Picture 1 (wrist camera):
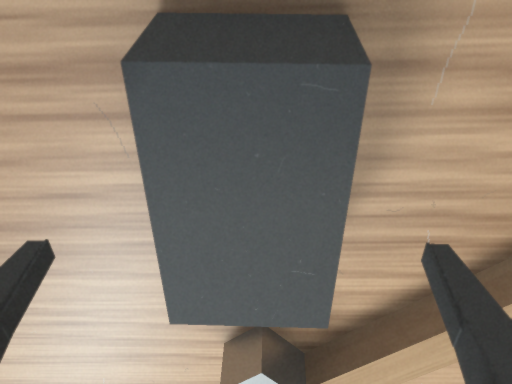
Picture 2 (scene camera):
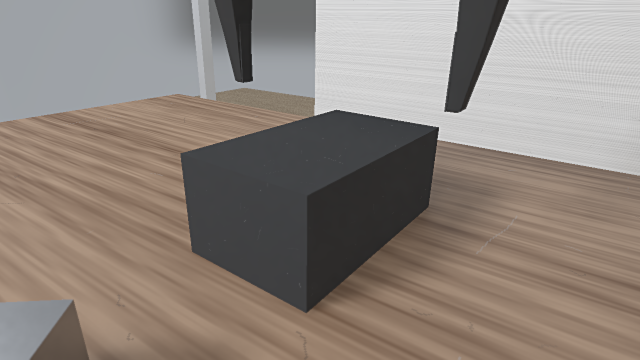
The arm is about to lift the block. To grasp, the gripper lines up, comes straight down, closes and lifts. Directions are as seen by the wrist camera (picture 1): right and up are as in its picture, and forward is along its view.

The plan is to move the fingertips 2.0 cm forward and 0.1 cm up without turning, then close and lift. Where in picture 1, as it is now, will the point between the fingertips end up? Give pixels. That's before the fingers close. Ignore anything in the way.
[238, 238]

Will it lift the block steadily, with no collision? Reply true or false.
false

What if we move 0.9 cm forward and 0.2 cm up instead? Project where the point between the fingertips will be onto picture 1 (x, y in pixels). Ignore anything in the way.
[236, 239]

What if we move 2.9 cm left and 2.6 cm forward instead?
[152, 239]

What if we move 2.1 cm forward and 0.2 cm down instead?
[238, 245]
